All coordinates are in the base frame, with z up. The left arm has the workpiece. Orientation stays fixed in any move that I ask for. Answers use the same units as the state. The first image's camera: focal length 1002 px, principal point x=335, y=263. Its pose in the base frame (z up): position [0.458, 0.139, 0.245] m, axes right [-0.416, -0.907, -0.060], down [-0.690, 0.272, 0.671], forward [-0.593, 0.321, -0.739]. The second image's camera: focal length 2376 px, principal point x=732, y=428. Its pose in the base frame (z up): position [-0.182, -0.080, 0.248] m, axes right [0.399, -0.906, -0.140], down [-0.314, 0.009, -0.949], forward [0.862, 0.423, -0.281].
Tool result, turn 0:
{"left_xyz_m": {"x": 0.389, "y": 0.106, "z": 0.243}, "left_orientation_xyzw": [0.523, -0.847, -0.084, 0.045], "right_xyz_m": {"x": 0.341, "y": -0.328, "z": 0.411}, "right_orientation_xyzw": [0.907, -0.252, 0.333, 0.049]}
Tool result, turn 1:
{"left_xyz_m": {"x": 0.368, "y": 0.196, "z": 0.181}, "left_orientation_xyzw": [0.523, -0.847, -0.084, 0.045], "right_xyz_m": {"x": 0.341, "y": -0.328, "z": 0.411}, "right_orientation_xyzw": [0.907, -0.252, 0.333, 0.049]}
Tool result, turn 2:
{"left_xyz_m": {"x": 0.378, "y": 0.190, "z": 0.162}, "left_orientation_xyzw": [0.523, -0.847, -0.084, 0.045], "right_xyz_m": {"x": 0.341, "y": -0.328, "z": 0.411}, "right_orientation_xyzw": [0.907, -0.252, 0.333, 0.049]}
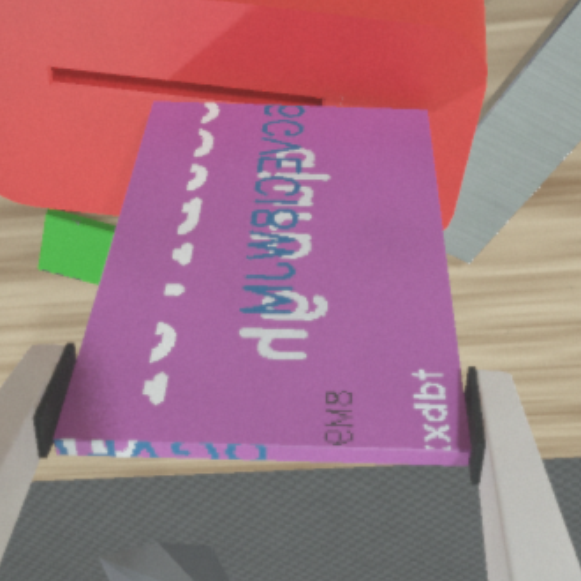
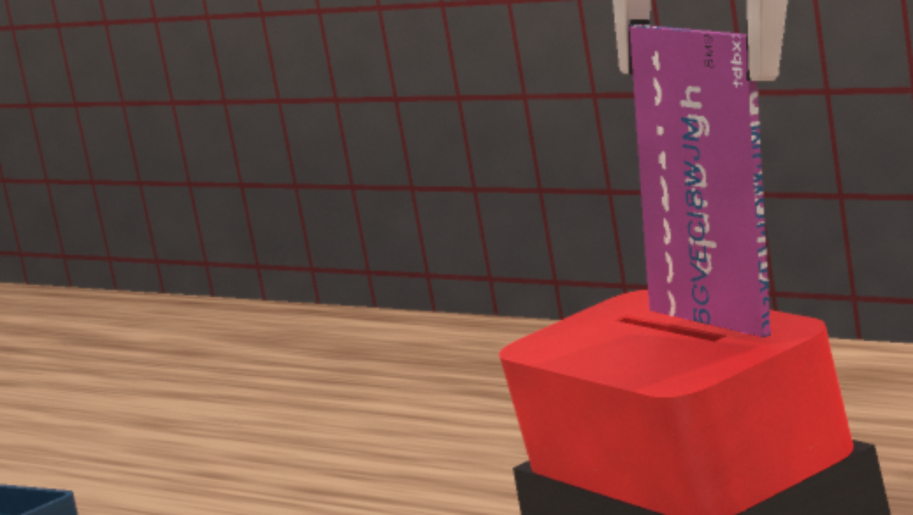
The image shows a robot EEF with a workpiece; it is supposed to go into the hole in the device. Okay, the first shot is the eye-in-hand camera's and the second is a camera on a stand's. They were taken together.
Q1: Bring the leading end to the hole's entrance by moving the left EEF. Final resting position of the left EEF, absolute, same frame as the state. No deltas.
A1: {"x": 0.387, "y": 0.207, "z": 0.159}
